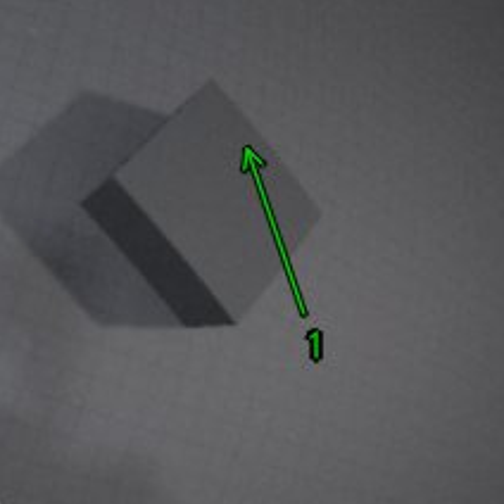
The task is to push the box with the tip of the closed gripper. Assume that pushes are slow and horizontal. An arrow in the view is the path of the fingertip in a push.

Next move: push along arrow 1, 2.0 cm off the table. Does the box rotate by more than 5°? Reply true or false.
true

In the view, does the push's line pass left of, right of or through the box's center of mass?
Right of it

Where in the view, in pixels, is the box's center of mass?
(202, 207)

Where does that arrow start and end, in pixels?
From (303, 314) to (247, 149)
